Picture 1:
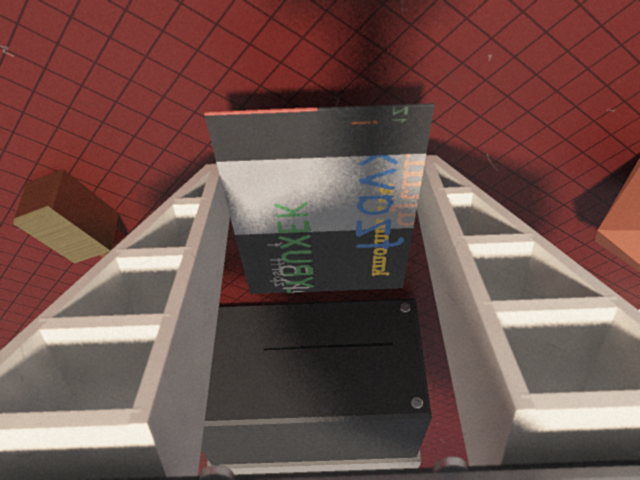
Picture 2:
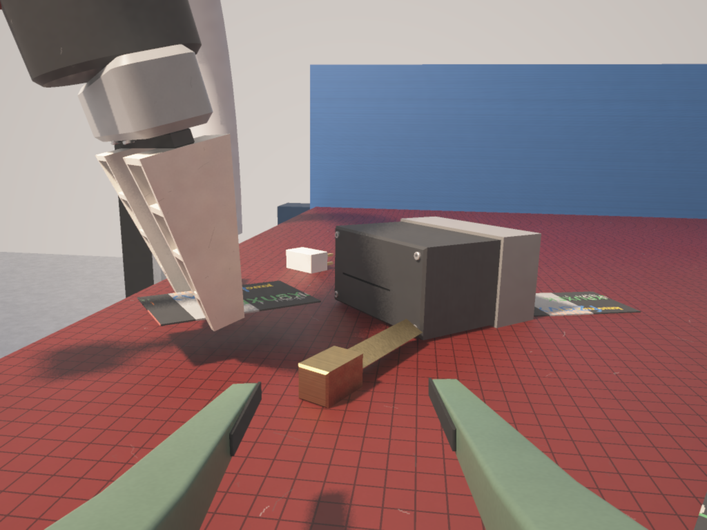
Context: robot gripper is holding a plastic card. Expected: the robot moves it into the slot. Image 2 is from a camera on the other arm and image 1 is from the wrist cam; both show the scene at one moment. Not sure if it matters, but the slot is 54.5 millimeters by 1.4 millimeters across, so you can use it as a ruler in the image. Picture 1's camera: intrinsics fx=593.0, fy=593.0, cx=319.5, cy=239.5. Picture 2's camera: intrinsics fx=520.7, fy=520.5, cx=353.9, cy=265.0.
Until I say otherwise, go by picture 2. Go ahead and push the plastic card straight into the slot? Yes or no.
Yes. It's lined up and straight, so slide it straight in.
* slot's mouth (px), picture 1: (328, 346)
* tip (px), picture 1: (326, 290)
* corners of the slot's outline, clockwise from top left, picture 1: (266, 347), (390, 342), (391, 345), (265, 350)
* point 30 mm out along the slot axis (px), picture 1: (327, 313)
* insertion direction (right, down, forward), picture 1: [0.03, 0.57, 0.82]
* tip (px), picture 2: (299, 290)
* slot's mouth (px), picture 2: (364, 281)
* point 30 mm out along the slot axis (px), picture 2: (324, 286)
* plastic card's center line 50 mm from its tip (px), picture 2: (217, 301)
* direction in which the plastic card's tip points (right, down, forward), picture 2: [0.84, -0.09, 0.53]
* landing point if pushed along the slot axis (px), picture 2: (364, 281)
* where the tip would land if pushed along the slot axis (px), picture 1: (328, 346)

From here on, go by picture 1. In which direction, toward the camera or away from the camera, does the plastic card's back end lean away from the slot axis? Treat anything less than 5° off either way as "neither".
neither
